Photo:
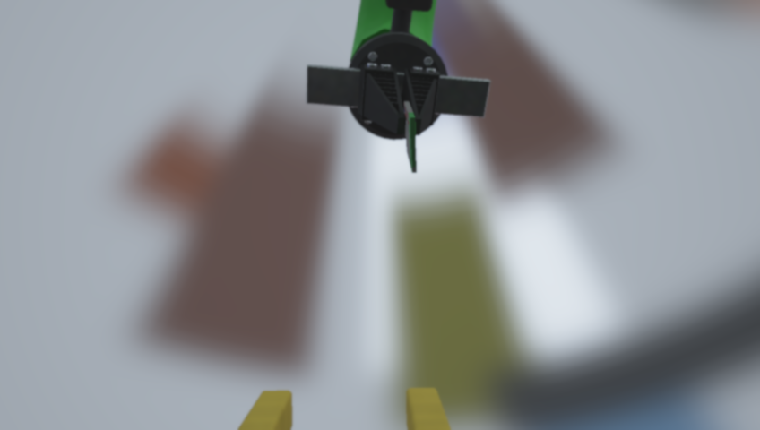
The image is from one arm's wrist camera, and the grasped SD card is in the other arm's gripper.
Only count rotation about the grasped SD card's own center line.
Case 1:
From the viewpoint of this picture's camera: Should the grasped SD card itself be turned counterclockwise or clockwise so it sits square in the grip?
Clockwise

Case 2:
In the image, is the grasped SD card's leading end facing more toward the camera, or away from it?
Toward

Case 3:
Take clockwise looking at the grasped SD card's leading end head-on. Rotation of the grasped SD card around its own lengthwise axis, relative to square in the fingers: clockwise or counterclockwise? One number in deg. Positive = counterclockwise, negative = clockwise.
8.5
